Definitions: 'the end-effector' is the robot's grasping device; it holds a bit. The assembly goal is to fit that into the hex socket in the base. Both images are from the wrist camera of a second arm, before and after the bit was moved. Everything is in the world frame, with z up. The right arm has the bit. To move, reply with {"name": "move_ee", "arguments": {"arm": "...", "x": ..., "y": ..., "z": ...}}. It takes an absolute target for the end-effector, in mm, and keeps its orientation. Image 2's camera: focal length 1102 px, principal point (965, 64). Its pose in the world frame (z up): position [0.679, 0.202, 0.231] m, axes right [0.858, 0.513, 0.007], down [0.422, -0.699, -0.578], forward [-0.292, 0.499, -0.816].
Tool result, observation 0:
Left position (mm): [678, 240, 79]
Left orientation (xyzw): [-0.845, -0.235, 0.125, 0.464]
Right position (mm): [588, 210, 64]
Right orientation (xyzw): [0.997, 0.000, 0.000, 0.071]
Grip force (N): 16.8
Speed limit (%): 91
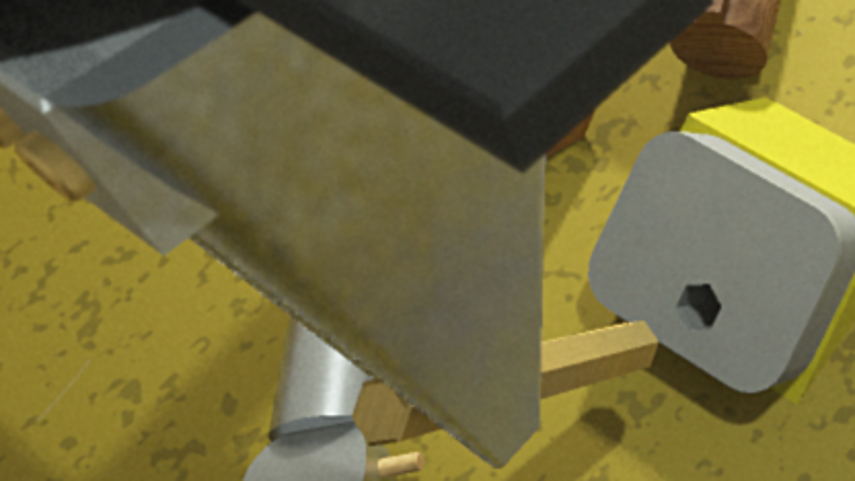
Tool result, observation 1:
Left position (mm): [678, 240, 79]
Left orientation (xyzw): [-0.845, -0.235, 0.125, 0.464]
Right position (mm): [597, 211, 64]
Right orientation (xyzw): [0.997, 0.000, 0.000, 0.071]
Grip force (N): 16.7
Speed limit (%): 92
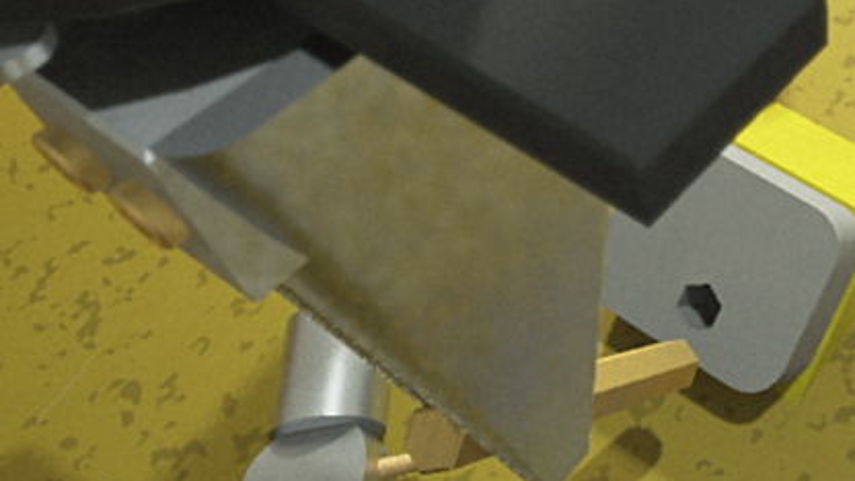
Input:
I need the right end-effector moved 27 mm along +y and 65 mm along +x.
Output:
{"name": "move_ee", "arguments": {"arm": "right", "x": 662, "y": 238, "z": 64}}

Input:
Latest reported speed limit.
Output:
92%

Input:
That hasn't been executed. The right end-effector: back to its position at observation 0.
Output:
{"name": "move_ee", "arguments": {"arm": "right", "x": 588, "y": 210, "z": 64}}
